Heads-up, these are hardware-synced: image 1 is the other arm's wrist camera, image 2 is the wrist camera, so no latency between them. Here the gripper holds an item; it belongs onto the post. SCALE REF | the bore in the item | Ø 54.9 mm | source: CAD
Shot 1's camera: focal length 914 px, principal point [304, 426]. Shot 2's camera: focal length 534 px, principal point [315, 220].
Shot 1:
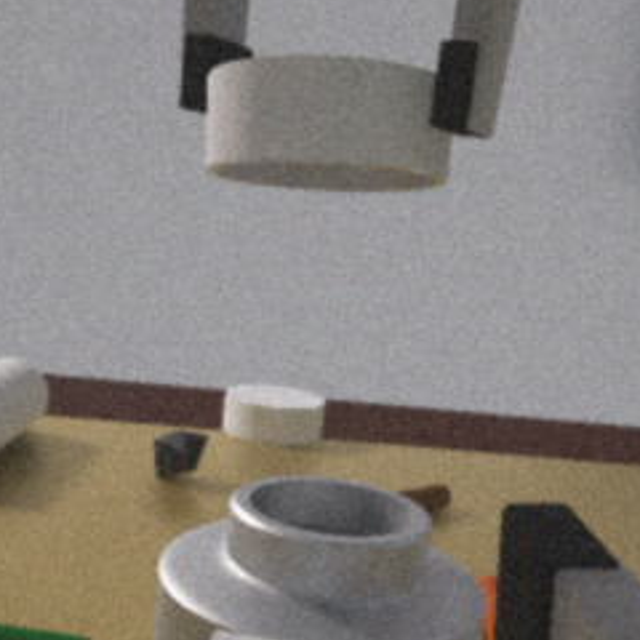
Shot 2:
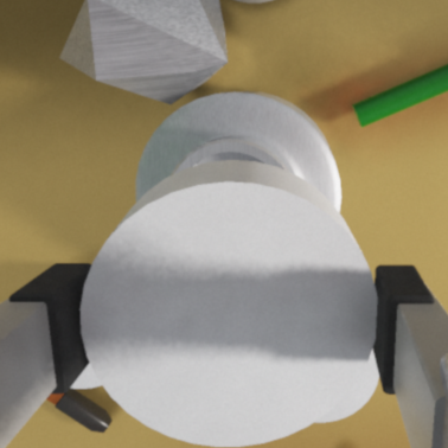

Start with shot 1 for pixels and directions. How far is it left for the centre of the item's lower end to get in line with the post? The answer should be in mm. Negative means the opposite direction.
-11.5
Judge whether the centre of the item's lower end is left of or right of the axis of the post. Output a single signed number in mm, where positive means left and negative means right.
11.5
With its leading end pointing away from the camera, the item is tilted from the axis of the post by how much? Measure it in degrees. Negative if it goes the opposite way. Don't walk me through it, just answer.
-5
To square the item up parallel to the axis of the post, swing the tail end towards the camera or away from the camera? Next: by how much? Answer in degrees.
towards, 5°
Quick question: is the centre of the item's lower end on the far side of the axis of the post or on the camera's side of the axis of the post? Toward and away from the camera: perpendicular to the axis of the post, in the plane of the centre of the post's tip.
far side
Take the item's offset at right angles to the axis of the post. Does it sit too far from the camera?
Yes.
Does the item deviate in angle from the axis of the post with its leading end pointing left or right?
right
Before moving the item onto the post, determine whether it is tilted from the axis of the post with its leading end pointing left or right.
right
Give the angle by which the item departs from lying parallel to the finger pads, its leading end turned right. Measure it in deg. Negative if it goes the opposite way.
6
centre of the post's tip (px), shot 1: [331, 506]
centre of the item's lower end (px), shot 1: [326, 178]
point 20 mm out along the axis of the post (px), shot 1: [341, 433]
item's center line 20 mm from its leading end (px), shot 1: [330, 94]
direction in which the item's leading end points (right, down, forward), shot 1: [-0.05, 0.99, 0.15]
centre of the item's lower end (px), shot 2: [236, 281]
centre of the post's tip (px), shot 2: [232, 207]
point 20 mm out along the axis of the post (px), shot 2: [224, 220]
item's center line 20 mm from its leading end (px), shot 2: [234, 320]
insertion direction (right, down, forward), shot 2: [-0.01, -0.25, 0.97]
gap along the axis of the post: 83.0 mm
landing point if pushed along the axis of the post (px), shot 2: [264, 205]
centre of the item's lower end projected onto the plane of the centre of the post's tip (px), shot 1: [289, 495]
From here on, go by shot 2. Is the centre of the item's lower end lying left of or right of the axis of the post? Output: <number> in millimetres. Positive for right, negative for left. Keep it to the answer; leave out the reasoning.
12.4
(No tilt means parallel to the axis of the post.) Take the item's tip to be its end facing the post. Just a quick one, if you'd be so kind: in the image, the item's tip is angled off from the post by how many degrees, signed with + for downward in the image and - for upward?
-3°
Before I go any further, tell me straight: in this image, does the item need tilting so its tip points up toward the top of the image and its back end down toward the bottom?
No
